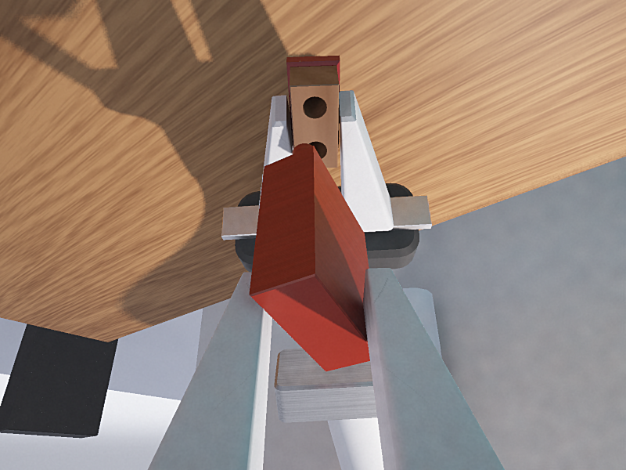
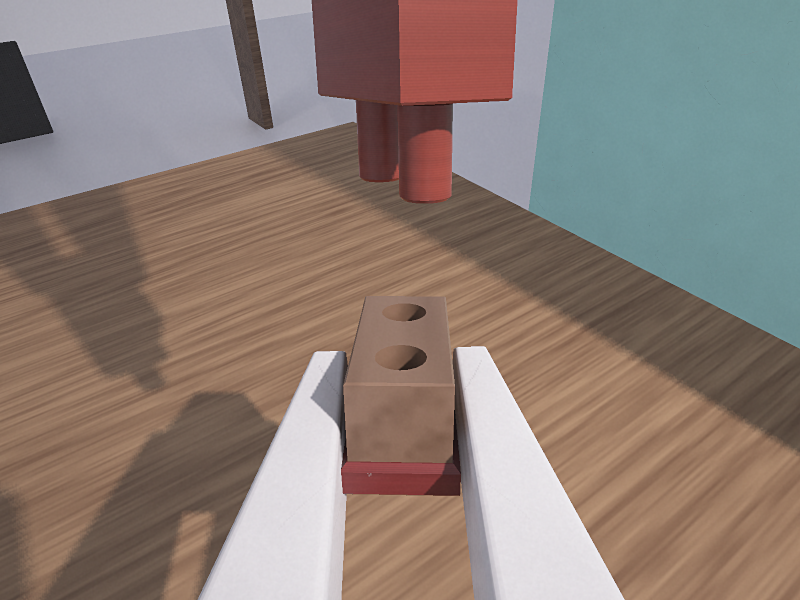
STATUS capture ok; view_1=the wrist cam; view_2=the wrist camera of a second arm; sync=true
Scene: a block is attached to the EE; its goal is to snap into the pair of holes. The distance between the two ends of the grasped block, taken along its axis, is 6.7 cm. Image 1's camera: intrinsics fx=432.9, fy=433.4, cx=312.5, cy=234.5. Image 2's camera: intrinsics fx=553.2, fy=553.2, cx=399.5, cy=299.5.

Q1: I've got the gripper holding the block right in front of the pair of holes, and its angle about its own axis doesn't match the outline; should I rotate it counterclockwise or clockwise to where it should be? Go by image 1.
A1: Rotate it 25° clockwise.
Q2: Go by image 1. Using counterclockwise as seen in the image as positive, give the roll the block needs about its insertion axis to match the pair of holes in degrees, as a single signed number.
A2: -25
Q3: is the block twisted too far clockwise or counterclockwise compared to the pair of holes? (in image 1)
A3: counterclockwise
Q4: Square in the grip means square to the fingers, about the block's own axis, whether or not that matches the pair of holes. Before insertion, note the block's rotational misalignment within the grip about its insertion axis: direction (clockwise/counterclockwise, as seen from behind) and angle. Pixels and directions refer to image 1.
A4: Counterclockwise, 25°
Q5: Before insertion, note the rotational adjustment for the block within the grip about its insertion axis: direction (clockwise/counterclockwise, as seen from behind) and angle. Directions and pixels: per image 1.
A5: Clockwise, 25°
